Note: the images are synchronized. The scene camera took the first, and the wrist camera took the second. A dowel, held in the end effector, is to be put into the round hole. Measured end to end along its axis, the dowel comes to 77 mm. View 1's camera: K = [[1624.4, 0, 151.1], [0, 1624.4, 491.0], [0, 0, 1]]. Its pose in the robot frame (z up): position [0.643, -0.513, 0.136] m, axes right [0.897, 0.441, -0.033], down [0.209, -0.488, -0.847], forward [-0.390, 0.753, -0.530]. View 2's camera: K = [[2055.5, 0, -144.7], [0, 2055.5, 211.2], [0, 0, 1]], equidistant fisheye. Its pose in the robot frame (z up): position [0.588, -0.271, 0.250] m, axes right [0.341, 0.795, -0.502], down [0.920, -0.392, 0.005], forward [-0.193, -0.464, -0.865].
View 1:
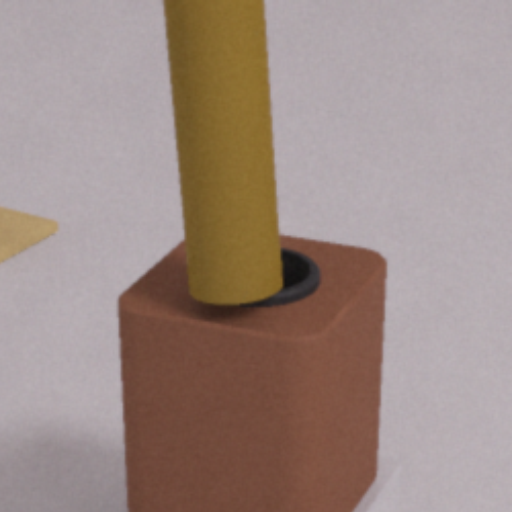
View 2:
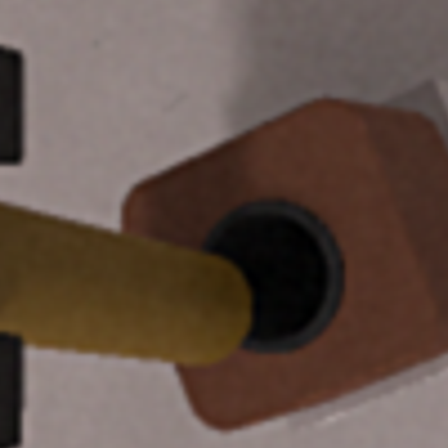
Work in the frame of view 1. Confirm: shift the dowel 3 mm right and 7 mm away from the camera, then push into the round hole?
Not yet. Swing the dowel's rear end 4° right and 5° towards the camera, pivoting on its leading end. Then make that move, and guide it straight in.
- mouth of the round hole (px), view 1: (258, 269)
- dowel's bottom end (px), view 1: (235, 287)
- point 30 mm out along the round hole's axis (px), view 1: (258, 36)
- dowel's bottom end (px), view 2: (199, 309)
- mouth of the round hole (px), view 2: (267, 277)
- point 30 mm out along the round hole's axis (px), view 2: (159, 288)
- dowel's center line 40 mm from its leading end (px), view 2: (40, 280)
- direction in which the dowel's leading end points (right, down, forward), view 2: [0.49, 0.10, 0.86]
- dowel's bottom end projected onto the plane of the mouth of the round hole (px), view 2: (202, 309)
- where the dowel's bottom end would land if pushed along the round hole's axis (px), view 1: (235, 294)
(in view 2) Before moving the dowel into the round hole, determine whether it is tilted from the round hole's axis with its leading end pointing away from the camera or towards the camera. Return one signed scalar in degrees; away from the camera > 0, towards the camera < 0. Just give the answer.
1
